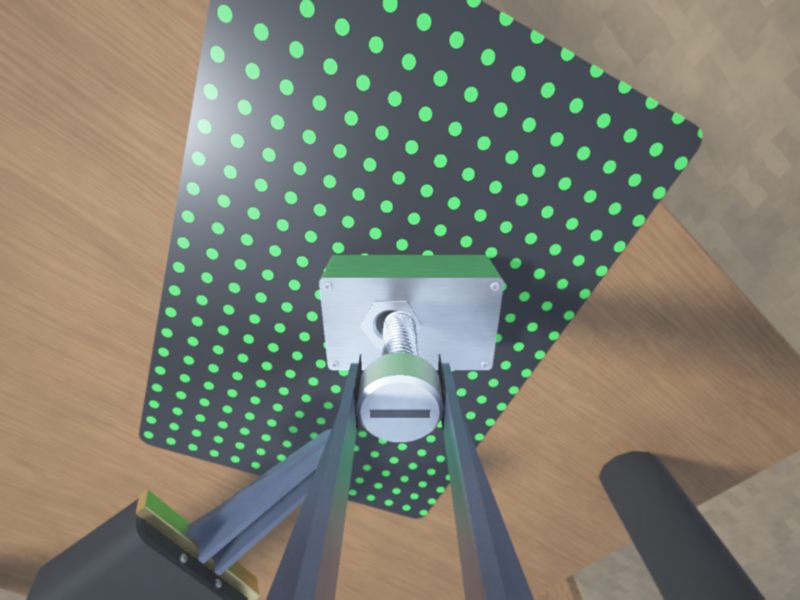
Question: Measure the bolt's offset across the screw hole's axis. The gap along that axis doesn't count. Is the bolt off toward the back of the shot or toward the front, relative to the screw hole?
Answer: Toward the front
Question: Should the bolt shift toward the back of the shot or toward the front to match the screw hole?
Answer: Toward the back
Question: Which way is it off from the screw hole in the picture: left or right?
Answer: Right
